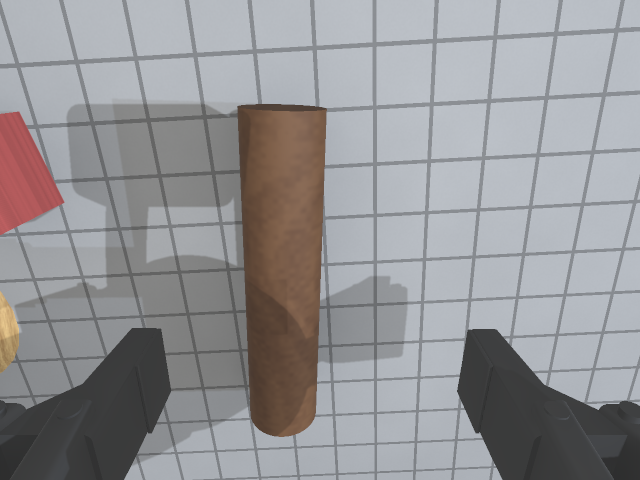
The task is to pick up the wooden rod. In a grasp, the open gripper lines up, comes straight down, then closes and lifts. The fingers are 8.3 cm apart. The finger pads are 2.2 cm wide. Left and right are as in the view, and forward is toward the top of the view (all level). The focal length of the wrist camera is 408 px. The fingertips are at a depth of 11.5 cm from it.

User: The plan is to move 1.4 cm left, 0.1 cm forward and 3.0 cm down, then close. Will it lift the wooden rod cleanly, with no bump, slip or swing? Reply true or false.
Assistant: false

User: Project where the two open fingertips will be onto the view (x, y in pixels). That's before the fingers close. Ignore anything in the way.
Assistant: [153, 303] and [392, 304]

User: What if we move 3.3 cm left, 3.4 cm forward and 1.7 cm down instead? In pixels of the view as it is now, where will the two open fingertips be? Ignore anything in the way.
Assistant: [52, 225] and [342, 227]

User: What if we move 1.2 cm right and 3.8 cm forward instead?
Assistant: [195, 234] and [531, 236]

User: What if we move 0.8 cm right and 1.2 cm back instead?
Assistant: [200, 394] and [484, 395]

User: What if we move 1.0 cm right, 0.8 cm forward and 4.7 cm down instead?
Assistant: [232, 262] and [450, 263]
